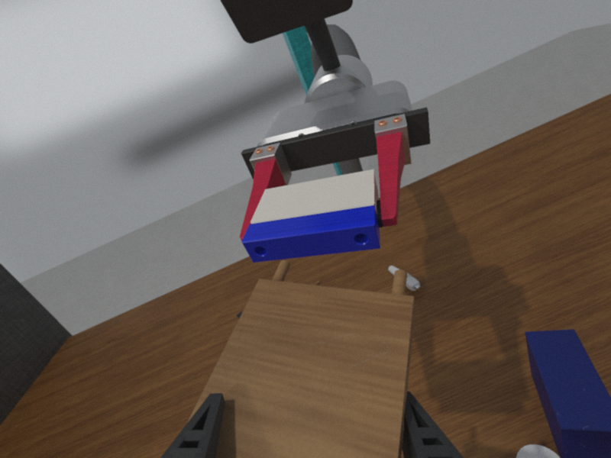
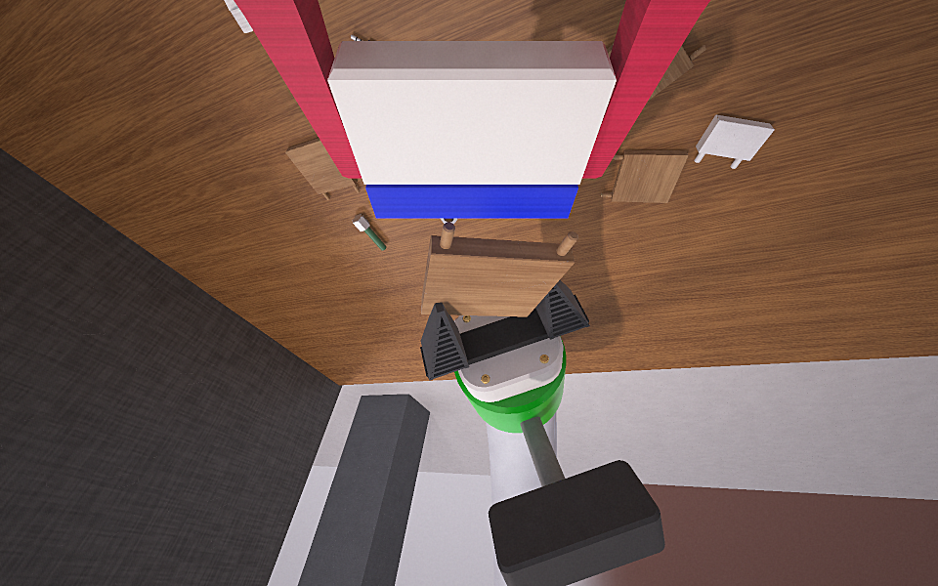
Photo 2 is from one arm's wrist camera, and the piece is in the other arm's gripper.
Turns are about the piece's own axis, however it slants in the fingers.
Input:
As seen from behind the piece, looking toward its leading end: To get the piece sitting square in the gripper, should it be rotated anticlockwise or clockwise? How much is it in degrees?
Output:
Clockwise, 15.0 degrees
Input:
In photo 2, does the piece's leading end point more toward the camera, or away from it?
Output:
Toward
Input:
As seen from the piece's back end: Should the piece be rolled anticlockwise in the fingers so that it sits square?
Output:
No
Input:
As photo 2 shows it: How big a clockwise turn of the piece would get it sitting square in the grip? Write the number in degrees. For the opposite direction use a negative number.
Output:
-15.0
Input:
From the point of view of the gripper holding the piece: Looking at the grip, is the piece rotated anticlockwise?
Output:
Yes
